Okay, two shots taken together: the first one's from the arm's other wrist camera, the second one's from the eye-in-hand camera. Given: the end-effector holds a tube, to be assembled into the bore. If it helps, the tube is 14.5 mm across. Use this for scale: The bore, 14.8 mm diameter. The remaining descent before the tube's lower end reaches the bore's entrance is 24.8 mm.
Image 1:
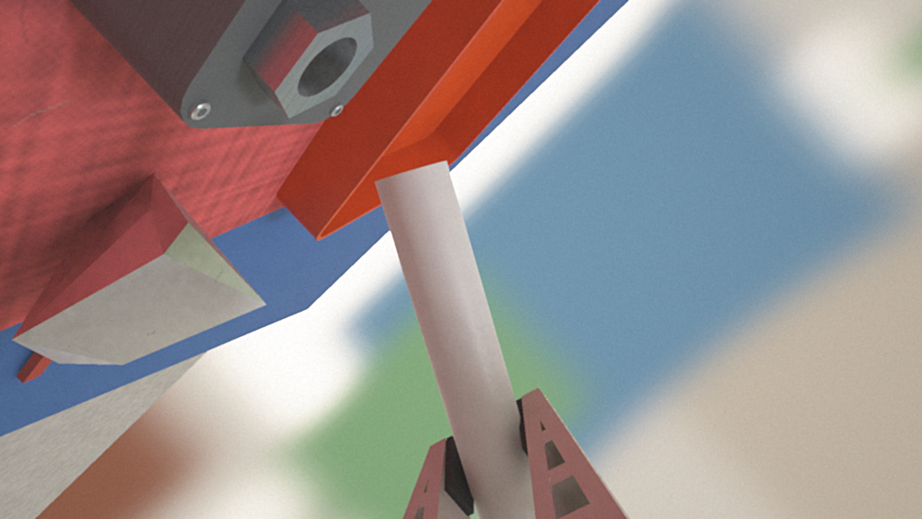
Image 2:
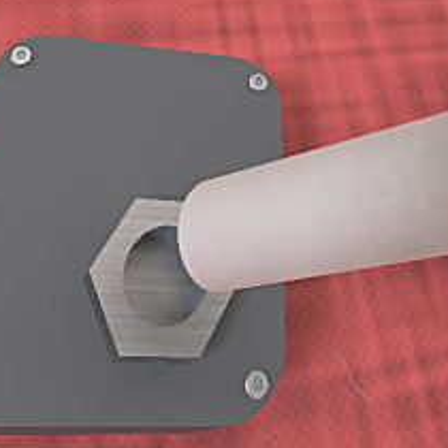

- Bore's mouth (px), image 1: [327, 67]
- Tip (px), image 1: [410, 171]
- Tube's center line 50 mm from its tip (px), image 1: [481, 406]
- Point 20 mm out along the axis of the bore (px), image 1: [400, 144]
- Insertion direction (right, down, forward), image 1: [-0.69, -0.73, 0.00]
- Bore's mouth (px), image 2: [166, 273]
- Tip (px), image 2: [215, 233]
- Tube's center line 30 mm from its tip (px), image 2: [374, 198]
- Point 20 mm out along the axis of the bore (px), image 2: [191, 247]
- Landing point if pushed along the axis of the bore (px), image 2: [181, 268]
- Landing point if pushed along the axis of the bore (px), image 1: [322, 78]

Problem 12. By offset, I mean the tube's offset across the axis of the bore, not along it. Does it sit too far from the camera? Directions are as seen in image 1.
Yes.

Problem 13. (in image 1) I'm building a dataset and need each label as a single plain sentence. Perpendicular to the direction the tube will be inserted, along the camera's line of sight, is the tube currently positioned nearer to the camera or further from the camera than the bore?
It is positioned further from the camera.

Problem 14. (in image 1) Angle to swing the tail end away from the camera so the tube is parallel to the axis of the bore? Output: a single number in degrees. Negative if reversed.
-8

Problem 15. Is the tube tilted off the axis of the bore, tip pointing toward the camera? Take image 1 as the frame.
Yes

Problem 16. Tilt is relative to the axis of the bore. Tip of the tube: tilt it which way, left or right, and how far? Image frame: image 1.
27° to the left

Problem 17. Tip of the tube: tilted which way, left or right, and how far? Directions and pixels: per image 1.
27° to the right

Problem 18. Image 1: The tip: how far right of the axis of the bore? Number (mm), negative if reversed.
-2.1

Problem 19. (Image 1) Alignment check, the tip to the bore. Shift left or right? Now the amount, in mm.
Right, 2.1 mm
